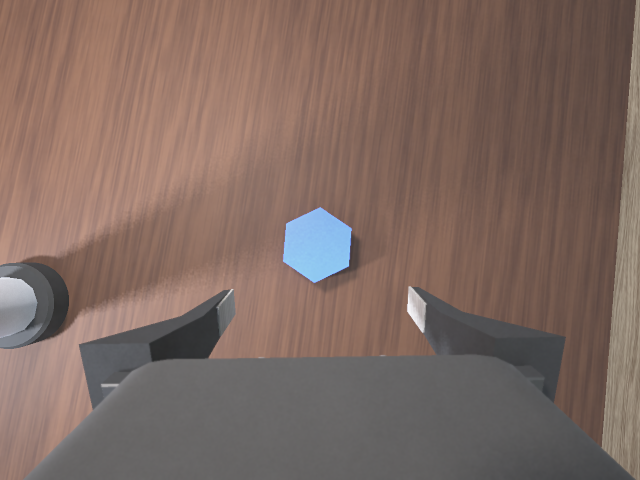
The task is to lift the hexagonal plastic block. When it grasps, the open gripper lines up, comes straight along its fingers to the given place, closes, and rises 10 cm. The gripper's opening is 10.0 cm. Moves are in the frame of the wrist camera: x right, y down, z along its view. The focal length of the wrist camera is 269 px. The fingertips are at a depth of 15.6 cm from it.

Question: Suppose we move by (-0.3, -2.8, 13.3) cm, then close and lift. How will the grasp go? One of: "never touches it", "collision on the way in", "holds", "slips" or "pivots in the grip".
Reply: holds
